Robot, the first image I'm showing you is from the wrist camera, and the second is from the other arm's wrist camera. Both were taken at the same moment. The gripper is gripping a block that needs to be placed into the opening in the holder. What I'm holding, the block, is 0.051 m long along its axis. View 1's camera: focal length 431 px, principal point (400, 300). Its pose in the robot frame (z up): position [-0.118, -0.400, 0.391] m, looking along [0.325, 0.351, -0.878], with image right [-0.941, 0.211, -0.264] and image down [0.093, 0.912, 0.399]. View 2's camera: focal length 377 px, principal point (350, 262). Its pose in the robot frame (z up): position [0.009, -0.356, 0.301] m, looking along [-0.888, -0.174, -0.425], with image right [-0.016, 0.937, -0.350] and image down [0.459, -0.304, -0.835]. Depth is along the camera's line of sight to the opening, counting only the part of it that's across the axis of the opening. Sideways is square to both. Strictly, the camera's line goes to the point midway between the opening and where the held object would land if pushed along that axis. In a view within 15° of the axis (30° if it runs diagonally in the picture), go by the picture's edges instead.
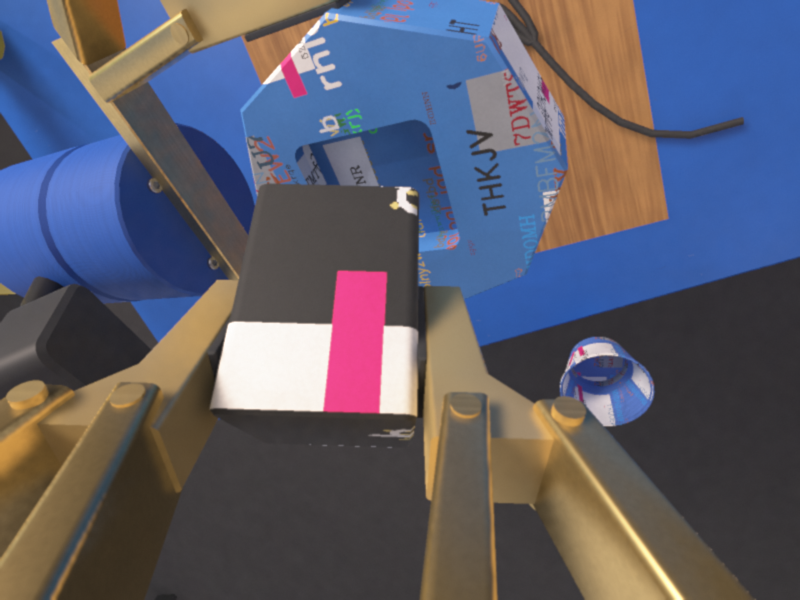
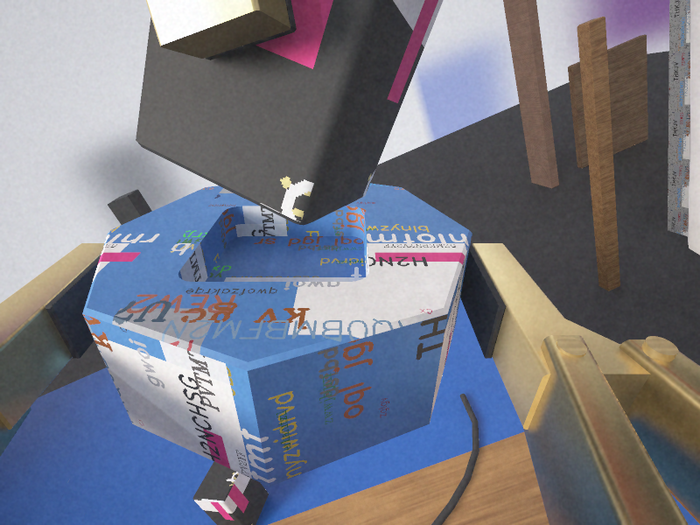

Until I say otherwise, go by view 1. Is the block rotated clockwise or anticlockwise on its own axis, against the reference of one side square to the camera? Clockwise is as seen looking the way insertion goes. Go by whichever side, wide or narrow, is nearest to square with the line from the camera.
Anticlockwise
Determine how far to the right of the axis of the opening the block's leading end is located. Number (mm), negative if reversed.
-4.1
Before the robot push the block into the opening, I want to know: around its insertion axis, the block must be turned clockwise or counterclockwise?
Counterclockwise
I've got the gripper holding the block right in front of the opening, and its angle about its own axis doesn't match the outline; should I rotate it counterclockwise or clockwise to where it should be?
Rotate it 21° counterclockwise.
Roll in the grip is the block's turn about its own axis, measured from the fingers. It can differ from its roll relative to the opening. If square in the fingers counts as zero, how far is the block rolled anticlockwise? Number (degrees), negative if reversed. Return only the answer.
0
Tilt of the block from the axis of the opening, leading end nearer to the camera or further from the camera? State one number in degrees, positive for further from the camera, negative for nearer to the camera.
-12
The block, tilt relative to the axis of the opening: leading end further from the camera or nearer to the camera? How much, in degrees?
Nearer, 12°
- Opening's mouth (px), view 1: (379, 199)
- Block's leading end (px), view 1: (346, 230)
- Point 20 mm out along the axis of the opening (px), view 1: (359, 242)
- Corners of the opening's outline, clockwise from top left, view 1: (289, 148), (426, 116), (462, 247), (345, 260)
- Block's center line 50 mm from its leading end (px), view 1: (326, 428)
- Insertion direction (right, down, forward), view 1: [0.23, -0.70, 0.68]
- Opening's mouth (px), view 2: (285, 237)
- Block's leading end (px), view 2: (267, 174)
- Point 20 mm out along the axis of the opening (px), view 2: (277, 154)
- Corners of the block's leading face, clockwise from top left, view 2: (135, 144), (245, 142), (362, 196), (301, 226)
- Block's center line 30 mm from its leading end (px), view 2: (310, 19)
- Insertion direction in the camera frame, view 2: [0.00, 0.86, 0.51]
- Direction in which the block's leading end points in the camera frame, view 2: [-0.35, 0.84, 0.40]
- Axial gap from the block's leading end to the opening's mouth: 16.8 mm
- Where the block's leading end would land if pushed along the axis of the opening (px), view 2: (275, 244)
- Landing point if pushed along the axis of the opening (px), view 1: (364, 196)
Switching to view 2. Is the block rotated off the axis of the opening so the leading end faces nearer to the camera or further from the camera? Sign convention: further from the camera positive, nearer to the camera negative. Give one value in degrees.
-1
